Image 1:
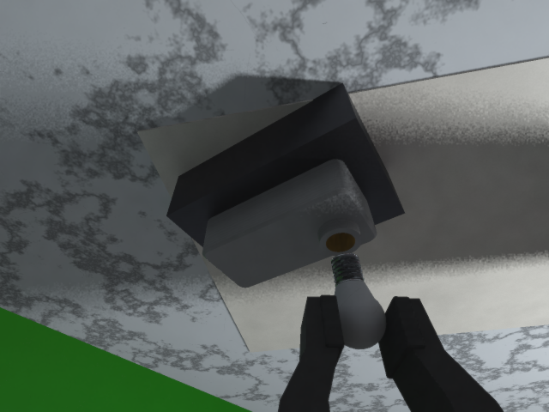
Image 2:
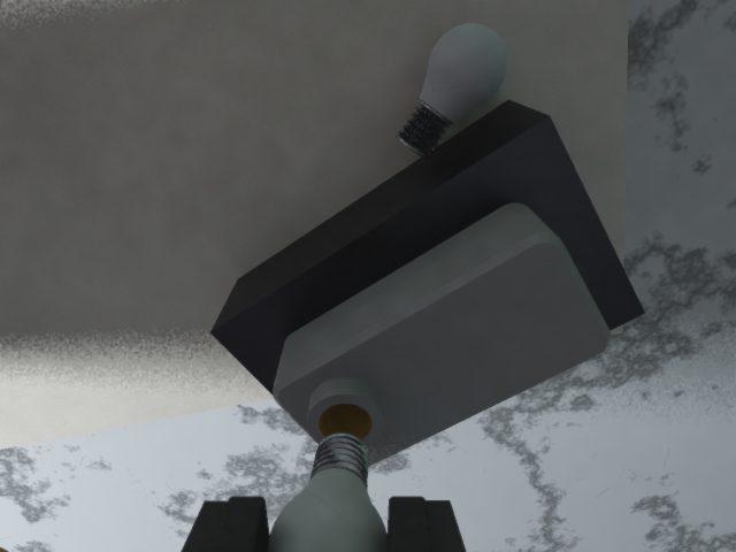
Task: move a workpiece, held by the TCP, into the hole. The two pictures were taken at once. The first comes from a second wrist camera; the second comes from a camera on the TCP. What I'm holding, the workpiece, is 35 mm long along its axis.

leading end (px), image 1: (344, 259)
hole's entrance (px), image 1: (340, 242)
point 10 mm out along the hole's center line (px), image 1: (344, 261)
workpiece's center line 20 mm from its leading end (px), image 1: (354, 306)
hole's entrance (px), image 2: (345, 424)
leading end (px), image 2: (342, 454)
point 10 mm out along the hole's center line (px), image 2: (344, 457)
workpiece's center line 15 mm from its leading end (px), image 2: (335, 505)
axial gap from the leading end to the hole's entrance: 9.1 mm
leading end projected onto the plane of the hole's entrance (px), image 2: (343, 424)
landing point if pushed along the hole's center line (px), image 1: (341, 242)
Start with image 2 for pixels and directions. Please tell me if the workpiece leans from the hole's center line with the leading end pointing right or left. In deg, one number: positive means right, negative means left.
4
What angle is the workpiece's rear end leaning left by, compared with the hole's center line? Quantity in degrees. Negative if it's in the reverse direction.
4
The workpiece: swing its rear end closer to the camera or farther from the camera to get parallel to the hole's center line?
farther
